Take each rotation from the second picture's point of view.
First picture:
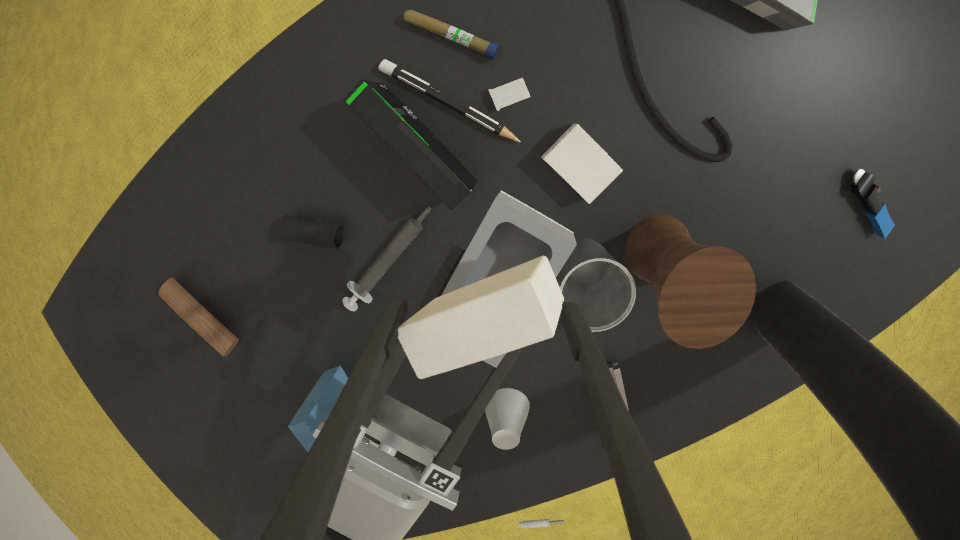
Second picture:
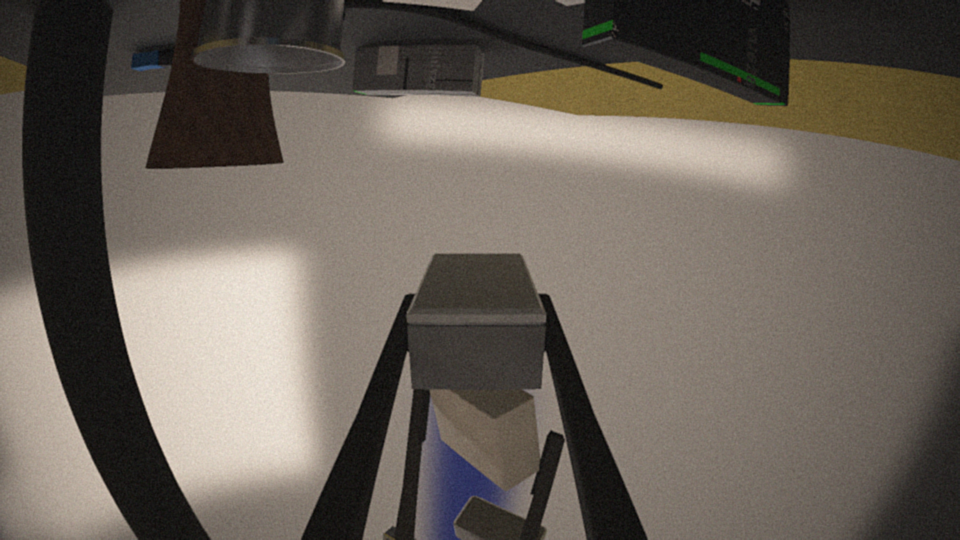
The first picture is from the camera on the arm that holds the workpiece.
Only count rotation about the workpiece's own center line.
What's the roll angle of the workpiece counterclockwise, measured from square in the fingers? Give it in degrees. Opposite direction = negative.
-25
